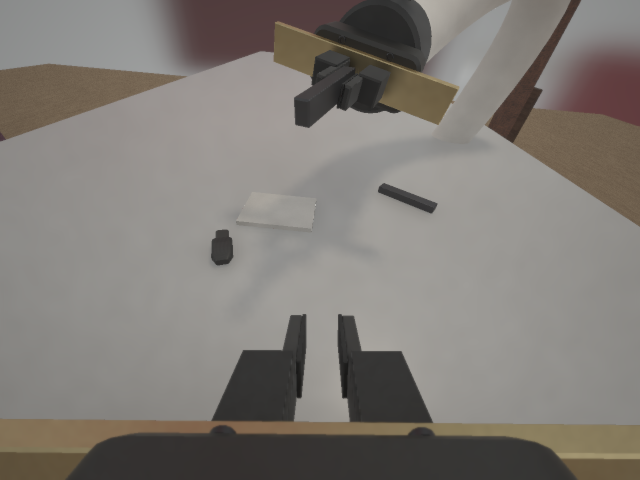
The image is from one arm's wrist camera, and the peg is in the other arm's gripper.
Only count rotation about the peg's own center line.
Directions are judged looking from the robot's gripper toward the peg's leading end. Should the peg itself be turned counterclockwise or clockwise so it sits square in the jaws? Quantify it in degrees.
Counterclockwise, 10°
